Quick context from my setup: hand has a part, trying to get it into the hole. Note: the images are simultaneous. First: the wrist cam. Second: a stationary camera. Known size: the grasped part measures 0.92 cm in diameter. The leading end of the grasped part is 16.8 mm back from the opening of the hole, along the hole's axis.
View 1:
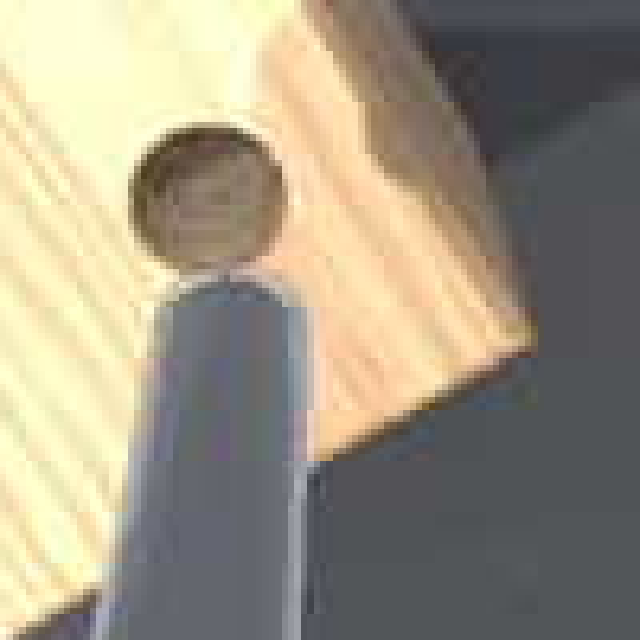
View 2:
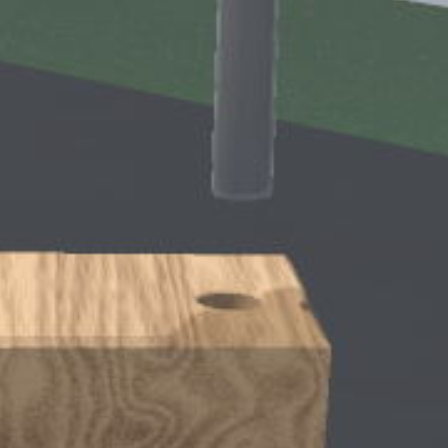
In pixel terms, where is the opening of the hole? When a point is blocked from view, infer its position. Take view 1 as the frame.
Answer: (209,203)
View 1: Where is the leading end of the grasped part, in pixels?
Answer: (232,329)
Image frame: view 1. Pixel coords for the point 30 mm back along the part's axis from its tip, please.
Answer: (204,573)
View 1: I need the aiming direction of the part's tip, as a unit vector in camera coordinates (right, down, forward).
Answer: [0.10, -0.50, 0.86]
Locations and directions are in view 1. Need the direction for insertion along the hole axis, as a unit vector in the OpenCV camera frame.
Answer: [0.05, -0.50, 0.86]
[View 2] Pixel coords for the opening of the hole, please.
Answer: (230,300)
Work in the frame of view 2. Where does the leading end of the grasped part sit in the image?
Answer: (242,194)
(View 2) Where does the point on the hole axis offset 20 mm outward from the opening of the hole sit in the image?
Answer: (240,170)
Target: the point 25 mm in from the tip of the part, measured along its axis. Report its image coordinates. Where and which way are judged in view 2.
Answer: (247,30)
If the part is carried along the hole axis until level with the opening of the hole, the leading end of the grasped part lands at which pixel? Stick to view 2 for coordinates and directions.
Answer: (234,304)
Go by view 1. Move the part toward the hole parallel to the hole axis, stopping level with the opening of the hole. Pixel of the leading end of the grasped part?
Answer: (232,229)
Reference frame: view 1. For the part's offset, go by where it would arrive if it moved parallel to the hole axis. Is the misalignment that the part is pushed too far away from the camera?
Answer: Yes
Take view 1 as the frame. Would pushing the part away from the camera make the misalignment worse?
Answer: Yes
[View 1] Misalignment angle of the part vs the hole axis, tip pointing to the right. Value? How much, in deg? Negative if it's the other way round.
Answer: 2.6
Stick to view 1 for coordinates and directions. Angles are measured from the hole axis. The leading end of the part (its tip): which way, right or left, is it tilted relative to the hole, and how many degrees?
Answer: Right, 2.6°
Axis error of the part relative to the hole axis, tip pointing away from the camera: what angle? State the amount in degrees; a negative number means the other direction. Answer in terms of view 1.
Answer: 0.2
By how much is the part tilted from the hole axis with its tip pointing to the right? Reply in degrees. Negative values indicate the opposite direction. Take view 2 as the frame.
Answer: 2.3
